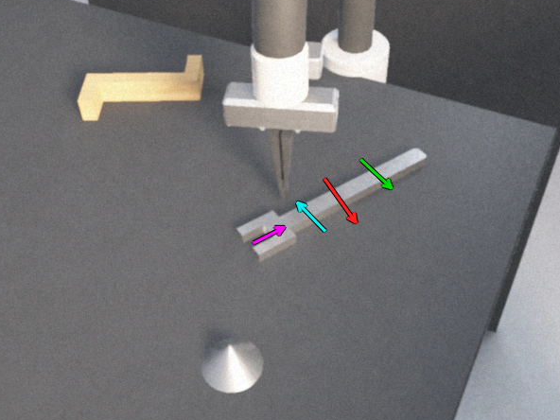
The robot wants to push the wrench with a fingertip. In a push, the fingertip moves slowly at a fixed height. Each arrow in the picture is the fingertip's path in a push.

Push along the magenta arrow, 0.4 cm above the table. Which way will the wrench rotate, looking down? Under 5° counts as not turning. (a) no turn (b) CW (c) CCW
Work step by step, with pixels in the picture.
The push goes from (253, 242) to (283, 227).
In the picture, it goes mostly right.
The center of mass is at (331, 202).
The push's line passes through the center of mass.
Pushing right, through the center of mass, slides it with almost no turn.
Answer: a
